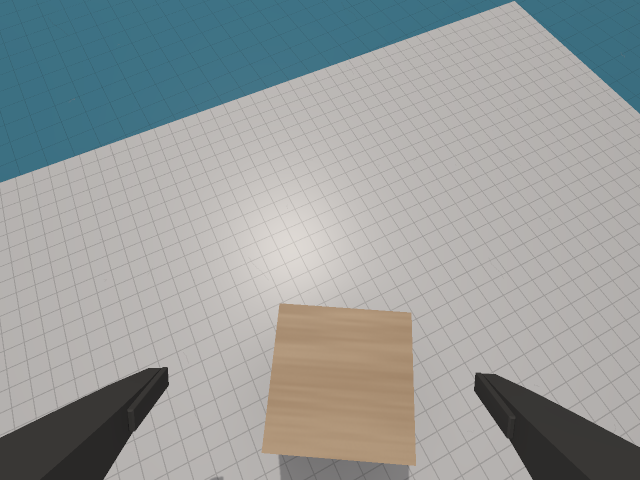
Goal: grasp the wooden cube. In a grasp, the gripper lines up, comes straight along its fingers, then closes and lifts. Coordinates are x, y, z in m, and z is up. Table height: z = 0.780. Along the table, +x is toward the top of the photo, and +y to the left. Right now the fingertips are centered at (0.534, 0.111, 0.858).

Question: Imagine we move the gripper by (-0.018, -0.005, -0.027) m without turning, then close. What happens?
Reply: It's held firmly, and lifts cleanly.
